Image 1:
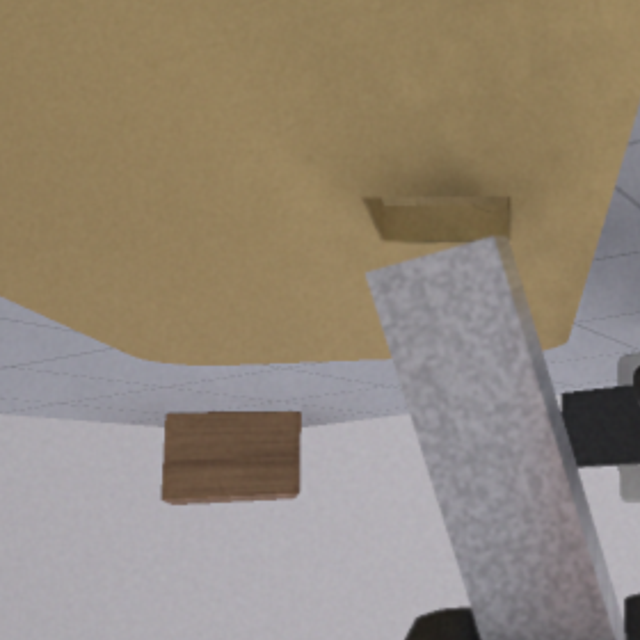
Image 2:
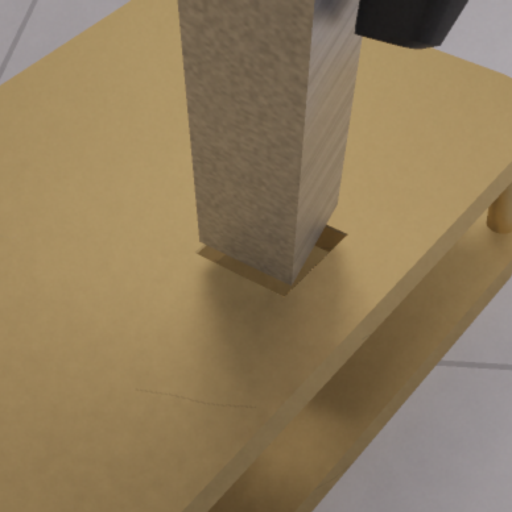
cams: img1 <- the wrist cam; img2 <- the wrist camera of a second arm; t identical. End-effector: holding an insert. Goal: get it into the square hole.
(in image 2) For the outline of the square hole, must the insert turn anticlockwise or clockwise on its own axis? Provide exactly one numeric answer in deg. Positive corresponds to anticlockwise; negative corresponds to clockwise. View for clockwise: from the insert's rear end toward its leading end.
-8.9

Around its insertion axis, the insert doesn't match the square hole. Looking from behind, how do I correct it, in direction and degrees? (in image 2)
Clockwise by 8.9°

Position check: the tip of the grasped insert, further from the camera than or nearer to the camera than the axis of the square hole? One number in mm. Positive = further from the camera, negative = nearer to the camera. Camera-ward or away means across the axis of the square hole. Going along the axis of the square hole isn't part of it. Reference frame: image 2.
0.0

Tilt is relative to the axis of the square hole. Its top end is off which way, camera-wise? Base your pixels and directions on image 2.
Toward the camera.

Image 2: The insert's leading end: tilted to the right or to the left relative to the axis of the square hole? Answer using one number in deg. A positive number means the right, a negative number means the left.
-2.0

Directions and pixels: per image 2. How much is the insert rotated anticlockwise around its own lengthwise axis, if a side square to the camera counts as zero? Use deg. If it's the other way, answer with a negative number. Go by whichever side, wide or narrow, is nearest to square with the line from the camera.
-25.8
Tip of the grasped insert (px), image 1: [441, 253]
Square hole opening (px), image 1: [442, 221]
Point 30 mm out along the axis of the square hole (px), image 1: [447, 510]
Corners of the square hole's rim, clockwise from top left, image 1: [364, 198], [508, 197], [509, 240], [384, 243]
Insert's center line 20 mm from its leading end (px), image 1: [497, 433]
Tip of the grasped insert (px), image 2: [269, 223]
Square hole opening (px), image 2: [271, 243]
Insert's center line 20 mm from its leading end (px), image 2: [271, 139]
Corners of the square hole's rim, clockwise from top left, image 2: [196, 252], [261, 196], [345, 234], [283, 295]
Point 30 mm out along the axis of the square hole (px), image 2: [264, 40]
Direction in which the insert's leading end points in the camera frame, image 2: [-0.05, 0.36, 0.93]
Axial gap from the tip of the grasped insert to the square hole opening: 3.5 mm
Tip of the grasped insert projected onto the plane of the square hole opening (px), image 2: [270, 243]
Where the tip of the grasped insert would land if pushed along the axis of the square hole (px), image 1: [441, 222]
